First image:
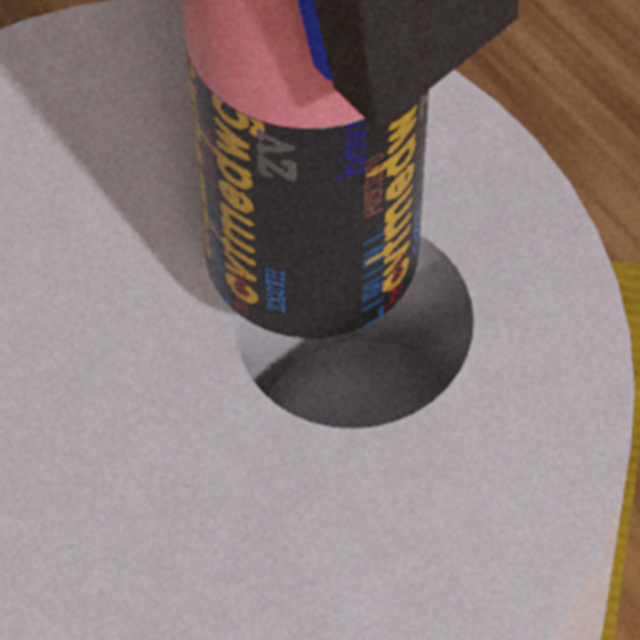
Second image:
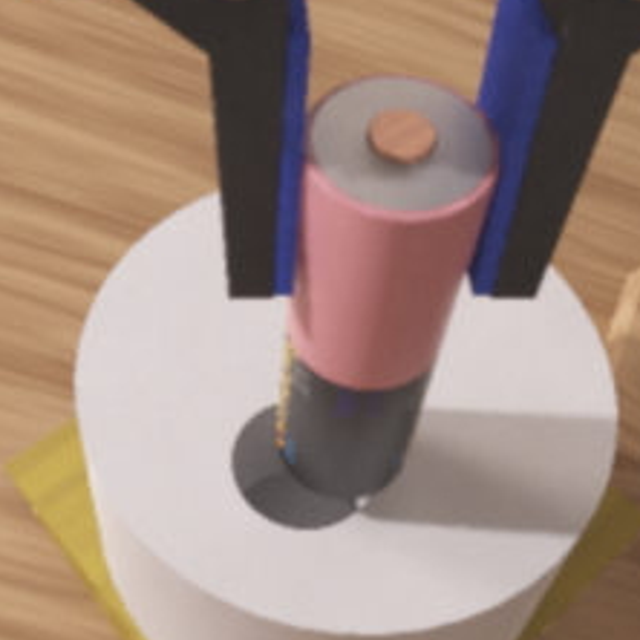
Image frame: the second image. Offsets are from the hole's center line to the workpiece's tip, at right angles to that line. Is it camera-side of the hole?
No.
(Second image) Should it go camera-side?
Yes.
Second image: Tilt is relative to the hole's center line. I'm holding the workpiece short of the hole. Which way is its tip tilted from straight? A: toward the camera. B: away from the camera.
B
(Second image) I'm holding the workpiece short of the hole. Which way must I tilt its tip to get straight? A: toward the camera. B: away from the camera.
A
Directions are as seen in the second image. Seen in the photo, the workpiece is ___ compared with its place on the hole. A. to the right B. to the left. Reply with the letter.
A
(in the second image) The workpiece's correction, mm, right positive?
-6 mm
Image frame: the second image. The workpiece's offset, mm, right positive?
6 mm
